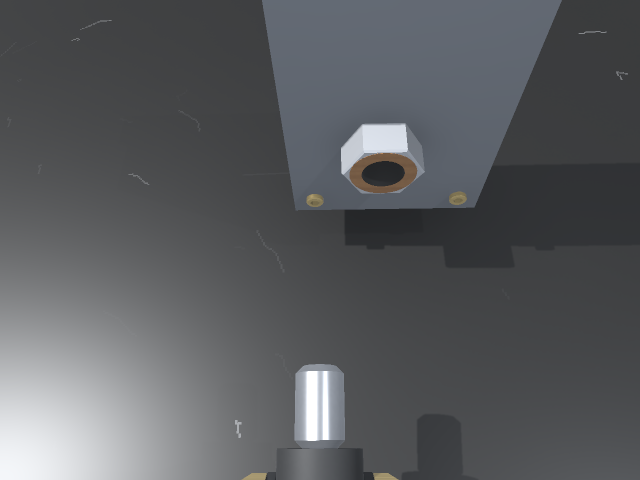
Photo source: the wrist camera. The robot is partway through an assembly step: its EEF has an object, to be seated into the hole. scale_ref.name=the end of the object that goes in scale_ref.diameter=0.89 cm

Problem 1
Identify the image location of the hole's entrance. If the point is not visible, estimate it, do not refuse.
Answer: (383, 174)
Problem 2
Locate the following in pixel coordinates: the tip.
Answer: (319, 366)
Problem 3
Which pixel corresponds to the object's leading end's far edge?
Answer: (320, 368)
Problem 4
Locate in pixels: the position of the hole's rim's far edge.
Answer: (382, 186)
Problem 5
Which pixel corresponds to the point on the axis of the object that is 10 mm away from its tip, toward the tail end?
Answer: (319, 424)
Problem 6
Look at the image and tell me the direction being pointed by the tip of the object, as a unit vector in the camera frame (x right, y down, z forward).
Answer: [0.00, -0.93, 0.37]
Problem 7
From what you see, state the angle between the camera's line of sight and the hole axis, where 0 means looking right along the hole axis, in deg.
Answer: 54.2
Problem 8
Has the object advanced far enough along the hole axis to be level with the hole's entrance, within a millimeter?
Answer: no
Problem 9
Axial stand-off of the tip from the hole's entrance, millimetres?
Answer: 41 mm
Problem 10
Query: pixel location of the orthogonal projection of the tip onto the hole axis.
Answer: (394, 361)
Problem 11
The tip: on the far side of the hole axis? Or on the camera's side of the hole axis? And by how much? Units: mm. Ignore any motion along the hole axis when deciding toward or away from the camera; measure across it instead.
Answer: 3 mm to the far side
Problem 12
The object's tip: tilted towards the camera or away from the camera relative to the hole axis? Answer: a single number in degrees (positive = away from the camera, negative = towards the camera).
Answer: -6.9
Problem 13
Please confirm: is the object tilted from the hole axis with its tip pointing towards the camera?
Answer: yes
